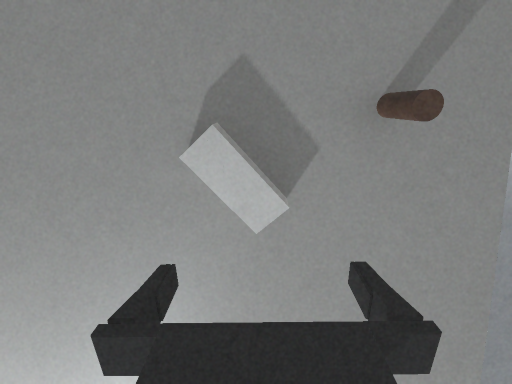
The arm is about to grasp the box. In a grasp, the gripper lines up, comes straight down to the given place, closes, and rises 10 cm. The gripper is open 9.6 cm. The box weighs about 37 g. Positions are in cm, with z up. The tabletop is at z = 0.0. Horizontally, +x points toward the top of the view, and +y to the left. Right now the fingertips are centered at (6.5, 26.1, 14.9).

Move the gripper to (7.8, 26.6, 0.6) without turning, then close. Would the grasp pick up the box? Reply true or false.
false
